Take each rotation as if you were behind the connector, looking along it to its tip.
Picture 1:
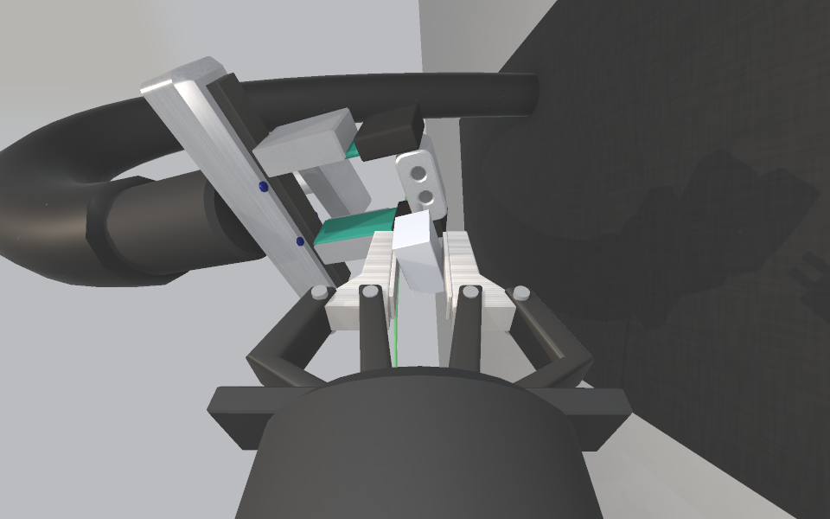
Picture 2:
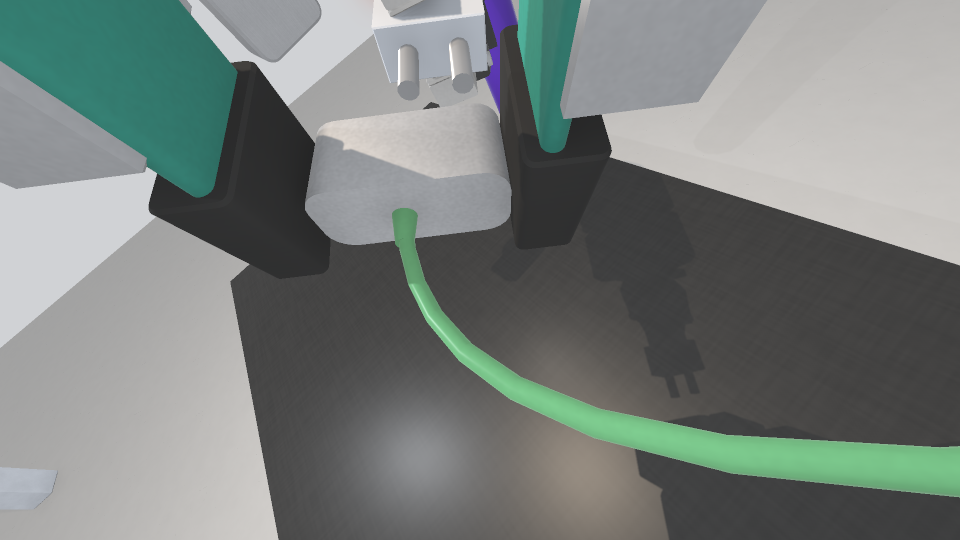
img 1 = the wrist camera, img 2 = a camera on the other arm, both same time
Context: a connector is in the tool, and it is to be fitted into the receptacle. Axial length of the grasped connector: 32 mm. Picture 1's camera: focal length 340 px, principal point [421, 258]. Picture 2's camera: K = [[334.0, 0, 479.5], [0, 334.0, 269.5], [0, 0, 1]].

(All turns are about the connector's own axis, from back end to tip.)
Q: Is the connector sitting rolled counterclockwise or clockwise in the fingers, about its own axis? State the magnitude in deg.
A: 16° counterclockwise
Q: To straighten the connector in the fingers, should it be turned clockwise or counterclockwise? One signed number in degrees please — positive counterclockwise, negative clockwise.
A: -16
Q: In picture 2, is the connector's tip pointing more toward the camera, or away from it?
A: toward
